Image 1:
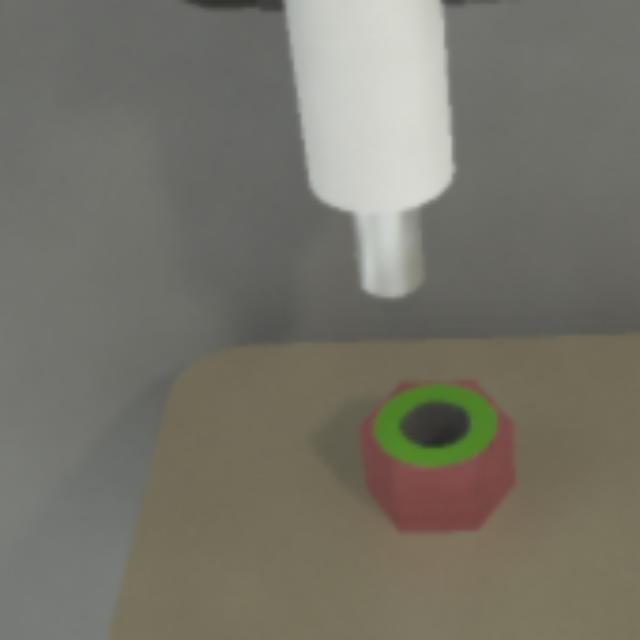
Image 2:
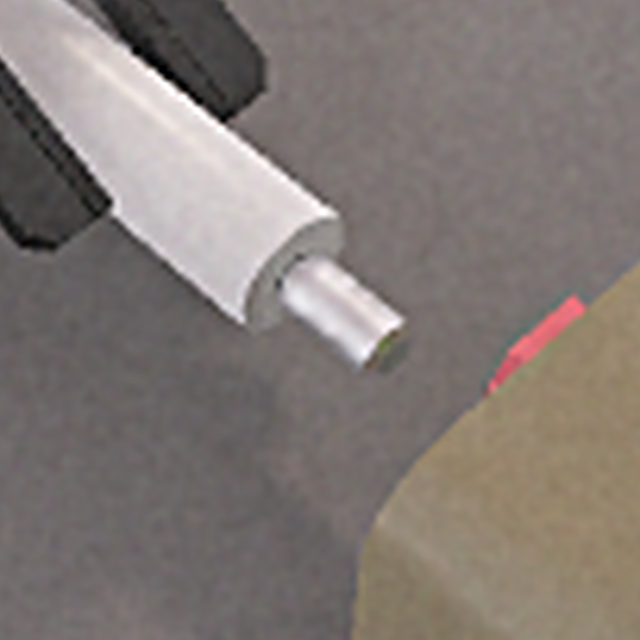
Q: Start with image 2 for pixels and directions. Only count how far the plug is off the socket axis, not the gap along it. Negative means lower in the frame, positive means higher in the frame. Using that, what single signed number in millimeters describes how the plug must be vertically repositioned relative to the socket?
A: +5.9 mm
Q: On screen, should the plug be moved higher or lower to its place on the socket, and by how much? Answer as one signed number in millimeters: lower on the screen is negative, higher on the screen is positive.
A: +5.9 mm
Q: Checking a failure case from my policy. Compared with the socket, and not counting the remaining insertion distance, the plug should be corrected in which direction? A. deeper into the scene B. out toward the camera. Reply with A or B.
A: B
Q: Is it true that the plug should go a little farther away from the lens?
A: No
